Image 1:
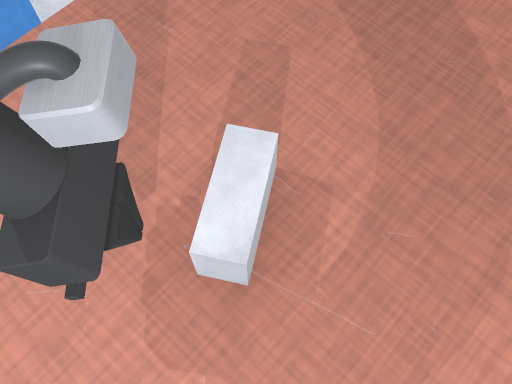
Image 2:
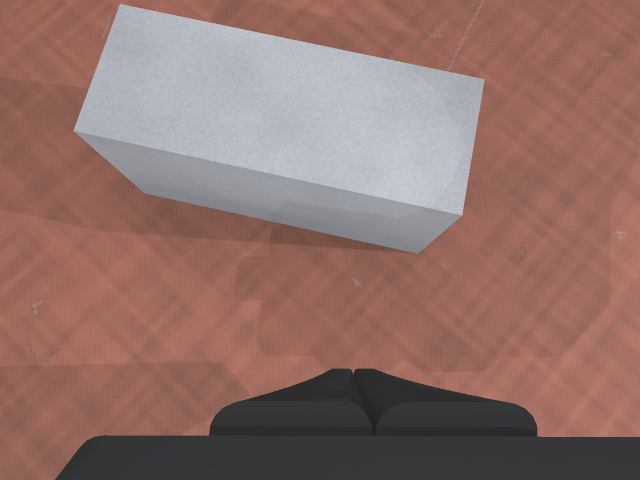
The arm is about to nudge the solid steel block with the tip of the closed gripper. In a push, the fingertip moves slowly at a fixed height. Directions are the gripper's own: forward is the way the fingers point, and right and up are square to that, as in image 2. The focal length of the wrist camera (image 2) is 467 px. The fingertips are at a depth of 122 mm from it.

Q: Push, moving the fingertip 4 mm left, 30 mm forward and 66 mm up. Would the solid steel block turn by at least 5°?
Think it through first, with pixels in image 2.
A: The push goes from [352, 385] to [337, 130].
In image 2, it goes mostly up.
The center of mass is at [288, 145]. Projected to the push's height, it's at [289, 151].
The push's line passes right of the center of mass.
Pushing up, right of the center of mass, turns it counterclockwise.
Answer: Yes.
